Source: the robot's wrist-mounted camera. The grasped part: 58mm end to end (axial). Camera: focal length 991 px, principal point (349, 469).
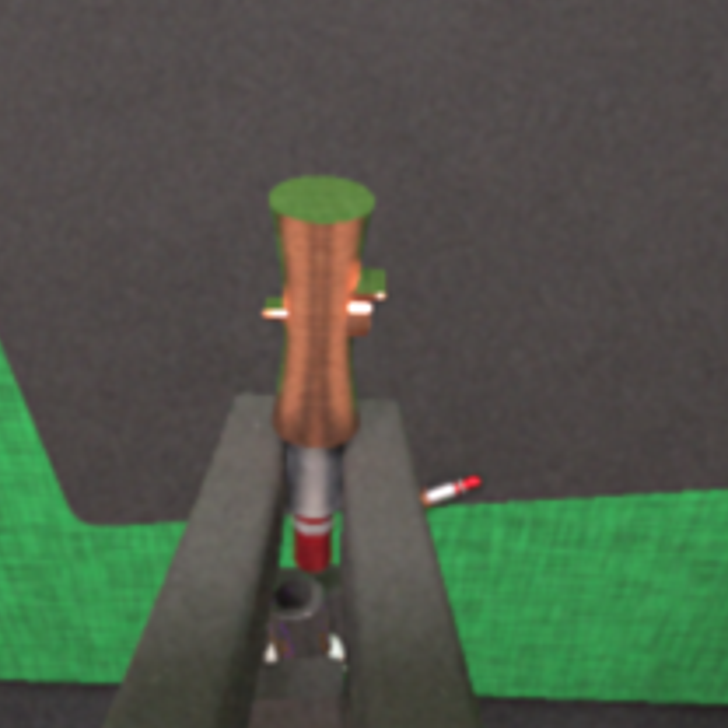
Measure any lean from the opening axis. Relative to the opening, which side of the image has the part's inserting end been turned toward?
Left
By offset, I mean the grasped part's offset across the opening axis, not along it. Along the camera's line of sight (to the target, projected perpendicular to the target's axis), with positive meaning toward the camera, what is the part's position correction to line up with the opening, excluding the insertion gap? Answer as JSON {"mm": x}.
{"mm": -1}
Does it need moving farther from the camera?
Yes.
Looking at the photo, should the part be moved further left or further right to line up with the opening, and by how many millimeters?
Further left, 4 mm
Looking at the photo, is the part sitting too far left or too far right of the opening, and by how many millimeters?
Too far right, 4 mm
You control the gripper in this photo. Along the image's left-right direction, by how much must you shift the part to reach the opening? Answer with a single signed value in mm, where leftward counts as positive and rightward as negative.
+4 mm
